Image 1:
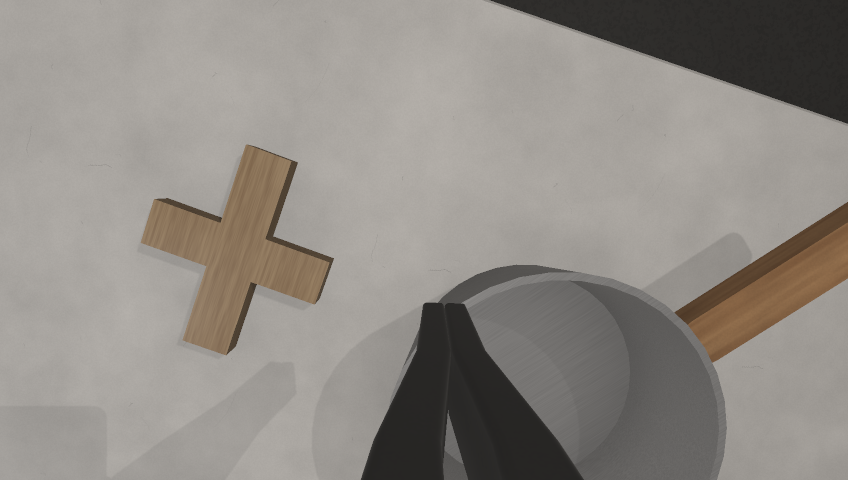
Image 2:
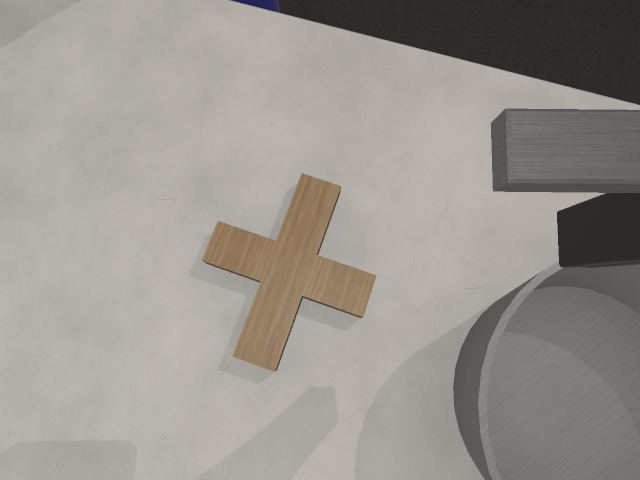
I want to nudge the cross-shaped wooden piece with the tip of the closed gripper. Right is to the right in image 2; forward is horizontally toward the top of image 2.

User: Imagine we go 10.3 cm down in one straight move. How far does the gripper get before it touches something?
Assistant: About 5.1 cm
